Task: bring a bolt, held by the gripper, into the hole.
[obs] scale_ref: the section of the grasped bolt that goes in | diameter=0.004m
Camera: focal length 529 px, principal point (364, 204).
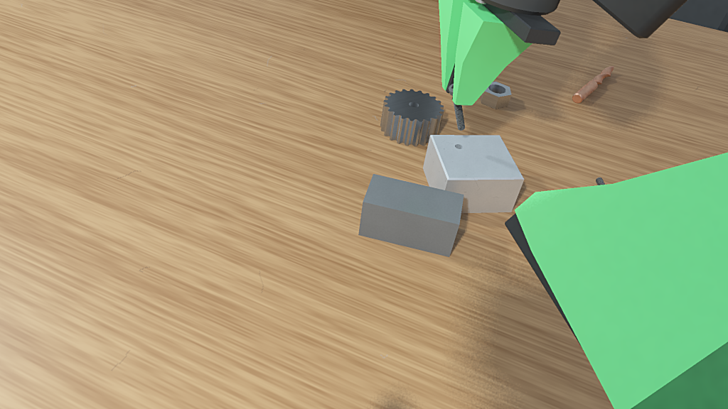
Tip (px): (461, 128)
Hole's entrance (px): (458, 146)
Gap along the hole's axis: 14.6 mm
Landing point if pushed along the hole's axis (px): (455, 150)
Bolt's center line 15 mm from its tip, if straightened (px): (467, 103)
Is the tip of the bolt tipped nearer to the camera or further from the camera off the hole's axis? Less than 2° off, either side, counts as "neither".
Further
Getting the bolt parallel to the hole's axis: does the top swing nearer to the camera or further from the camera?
Further
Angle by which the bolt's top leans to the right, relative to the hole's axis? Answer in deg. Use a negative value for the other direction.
-16
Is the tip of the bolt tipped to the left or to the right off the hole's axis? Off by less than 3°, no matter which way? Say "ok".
Right
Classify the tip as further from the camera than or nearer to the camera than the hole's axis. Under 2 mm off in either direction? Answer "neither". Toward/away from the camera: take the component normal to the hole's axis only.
Nearer
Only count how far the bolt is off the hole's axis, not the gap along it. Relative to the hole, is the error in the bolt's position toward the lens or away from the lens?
Toward the lens
